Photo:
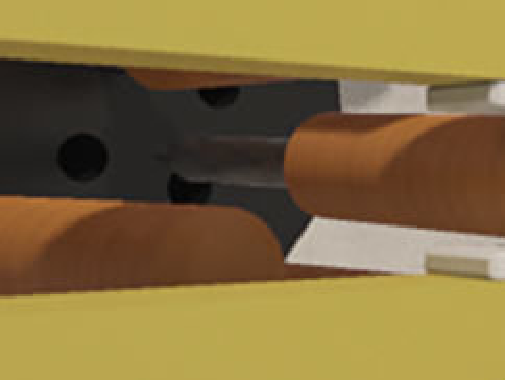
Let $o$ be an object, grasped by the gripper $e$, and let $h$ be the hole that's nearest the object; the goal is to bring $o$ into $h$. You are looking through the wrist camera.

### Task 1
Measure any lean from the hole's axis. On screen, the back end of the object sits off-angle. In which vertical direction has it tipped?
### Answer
Down

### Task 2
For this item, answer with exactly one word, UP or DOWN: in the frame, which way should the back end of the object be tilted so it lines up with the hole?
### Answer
UP

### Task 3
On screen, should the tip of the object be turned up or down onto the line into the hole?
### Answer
down

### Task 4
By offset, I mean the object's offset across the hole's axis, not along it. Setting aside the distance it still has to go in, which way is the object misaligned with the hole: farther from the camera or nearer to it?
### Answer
Farther

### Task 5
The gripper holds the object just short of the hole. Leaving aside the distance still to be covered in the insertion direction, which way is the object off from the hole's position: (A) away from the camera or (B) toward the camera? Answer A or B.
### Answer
A

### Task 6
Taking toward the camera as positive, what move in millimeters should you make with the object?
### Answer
4.9 mm
